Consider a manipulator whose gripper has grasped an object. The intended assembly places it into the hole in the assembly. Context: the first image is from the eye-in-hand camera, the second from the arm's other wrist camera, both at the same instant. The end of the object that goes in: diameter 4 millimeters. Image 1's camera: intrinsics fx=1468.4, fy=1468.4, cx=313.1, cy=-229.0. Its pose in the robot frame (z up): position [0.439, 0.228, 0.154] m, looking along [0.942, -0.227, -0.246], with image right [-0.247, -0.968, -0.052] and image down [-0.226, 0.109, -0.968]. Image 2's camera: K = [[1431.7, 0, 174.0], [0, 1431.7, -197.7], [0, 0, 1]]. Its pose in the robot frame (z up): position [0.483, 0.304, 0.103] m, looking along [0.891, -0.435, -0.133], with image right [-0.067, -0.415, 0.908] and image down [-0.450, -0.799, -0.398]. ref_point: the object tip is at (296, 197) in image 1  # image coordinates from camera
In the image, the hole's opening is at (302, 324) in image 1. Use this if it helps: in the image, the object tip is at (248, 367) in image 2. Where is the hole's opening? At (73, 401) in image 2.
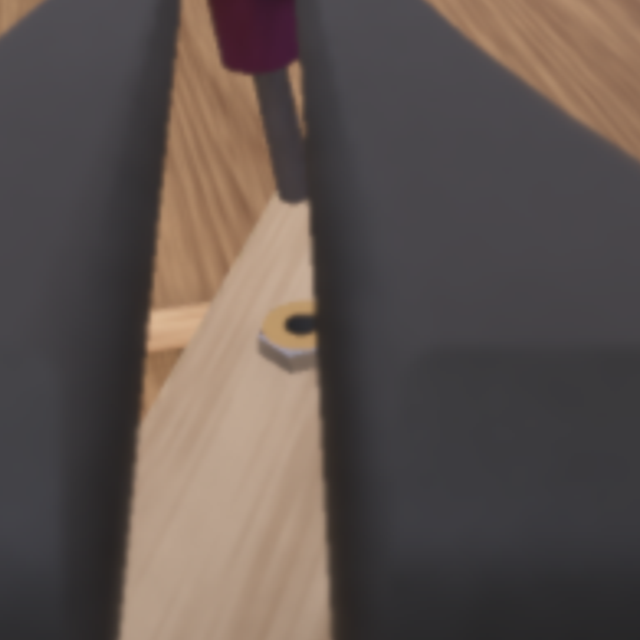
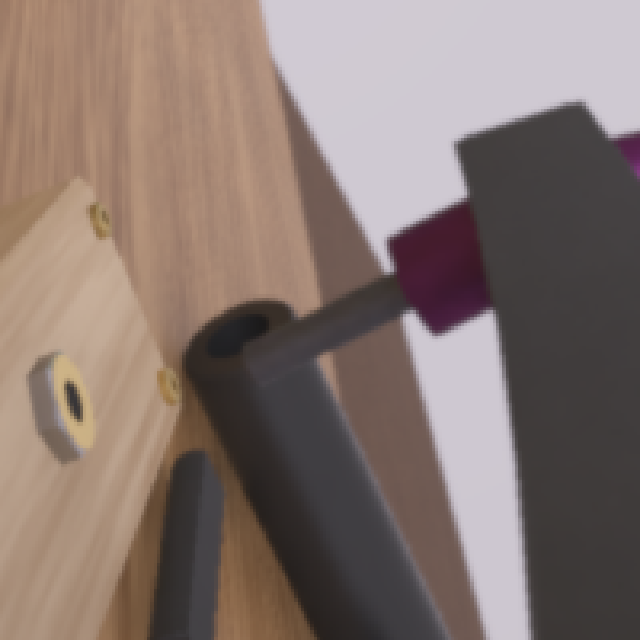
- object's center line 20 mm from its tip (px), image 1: (262, 34)
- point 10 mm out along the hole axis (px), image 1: (297, 247)
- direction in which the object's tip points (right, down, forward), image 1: [0.18, 0.94, 0.28]
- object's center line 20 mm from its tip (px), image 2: (431, 276)
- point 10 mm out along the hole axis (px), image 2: (163, 367)
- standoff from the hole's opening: 19.0 mm
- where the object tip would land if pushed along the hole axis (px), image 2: (71, 434)
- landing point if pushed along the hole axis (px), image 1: (306, 348)
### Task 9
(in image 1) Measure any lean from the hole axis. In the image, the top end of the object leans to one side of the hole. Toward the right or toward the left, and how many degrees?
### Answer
Toward the left, 8°
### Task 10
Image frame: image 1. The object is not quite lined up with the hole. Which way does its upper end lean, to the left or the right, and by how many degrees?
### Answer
To the left, 8°
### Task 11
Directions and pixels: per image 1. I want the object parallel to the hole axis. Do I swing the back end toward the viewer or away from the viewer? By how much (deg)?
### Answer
away, 2°
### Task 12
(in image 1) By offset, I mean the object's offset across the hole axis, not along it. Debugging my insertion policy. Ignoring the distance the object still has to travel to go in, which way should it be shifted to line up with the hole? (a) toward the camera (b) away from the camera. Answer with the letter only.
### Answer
b
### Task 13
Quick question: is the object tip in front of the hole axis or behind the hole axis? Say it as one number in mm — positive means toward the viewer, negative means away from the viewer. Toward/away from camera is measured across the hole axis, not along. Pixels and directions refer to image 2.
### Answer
+3.5
